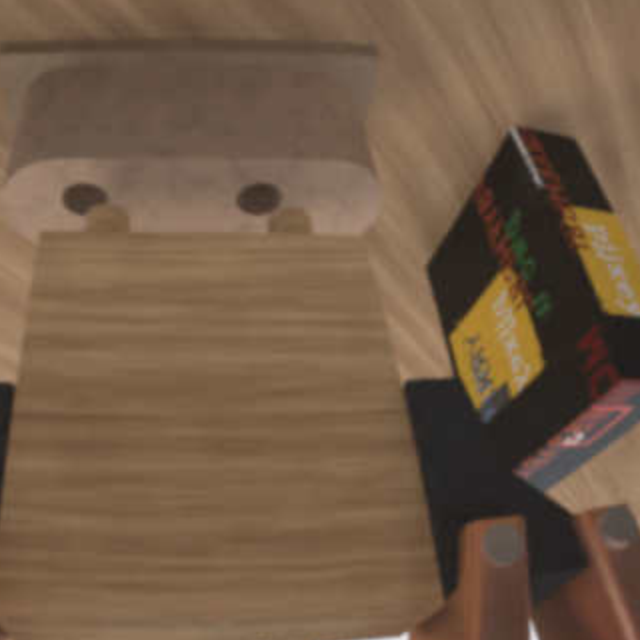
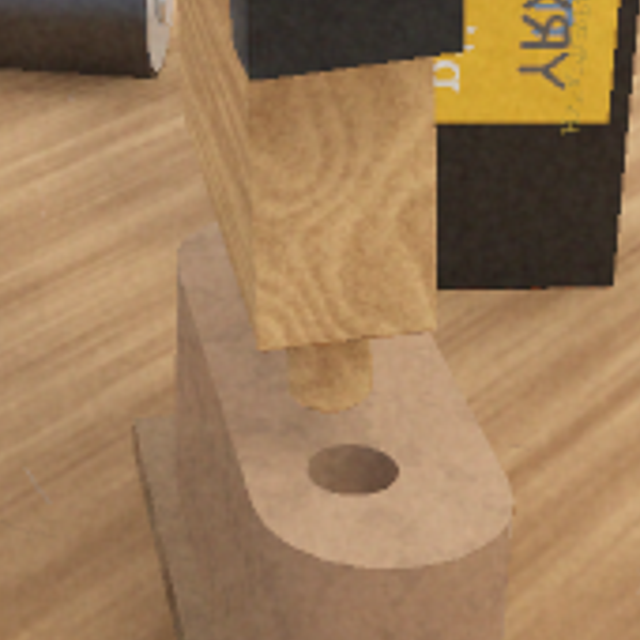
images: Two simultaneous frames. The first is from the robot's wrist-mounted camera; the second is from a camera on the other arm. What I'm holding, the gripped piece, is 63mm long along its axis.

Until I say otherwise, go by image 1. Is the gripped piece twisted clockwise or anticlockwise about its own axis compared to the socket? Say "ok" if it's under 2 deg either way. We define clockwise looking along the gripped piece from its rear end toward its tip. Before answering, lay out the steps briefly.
Across its tip, its midline runs from (86, 217) to (308, 220)
Matched to the socket, that would run from (86, 219) to (309, 218)
So it's rolled about 1° clockwise
=> ok
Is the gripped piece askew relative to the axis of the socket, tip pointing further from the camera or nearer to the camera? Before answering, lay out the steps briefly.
Tip at (198, 218)
50 mm back along its center line: (213, 529)
If it were straight, that would be at (211, 537)
The difference has a component of 7.5 px nearer to the camera
At about 2.47 px/mm, that's 7.5 / 2.47 = 3.0 mm
Its rear end leans asin(3.0 / 50) = 3° that way, so its tip points further from the camera
=> Further
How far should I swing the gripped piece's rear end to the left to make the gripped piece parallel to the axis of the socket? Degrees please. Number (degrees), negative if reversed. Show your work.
Tip at (198, 218)
50 mm back along its center line: (213, 529)
If it were straight, that would be at (211, 537)
The difference has a component of 2.1 px to the right
At about 8.7 px/mm, that's 2.1 / 8.7 = 0.2 mm
Its rear end leans asin(0.2 / 50) = 0° that way
=> 0
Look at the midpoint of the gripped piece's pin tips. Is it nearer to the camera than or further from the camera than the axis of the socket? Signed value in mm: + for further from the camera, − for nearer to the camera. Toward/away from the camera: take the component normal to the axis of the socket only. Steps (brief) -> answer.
Image 1: tip at (198, 218), socket at (172, 199)
Image 2: tip at (300, 313), socket at (317, 383)
Let g be the gap along the axis, d the offset away from image 1's camera, and s the offset to the right in image 1
s ≈ 4.1 mm
In image 1 it looks 3.0 mm out along the axis: 0.72 g + 0.69 d - 0.02 s = 3.0
In image 2 it looks -1.7 mm across the axis (right is positive): 0.96 d - 0.26 s = -1.7
Solving: g = 4.9 mm, d = -0.7 mm
=> -0.7
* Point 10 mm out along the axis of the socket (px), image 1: (173, 247)
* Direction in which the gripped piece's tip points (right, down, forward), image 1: [0.00, -0.74, 0.67]
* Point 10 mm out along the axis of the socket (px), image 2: (320, 283)
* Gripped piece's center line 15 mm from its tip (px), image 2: (294, 161)
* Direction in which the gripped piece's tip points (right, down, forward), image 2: [0.03, 0.93, 0.38]
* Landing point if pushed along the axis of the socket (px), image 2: (299, 361)
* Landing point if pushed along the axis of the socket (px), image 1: (197, 195)
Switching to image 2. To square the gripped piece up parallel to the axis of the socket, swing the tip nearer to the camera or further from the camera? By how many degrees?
1 deg nearer
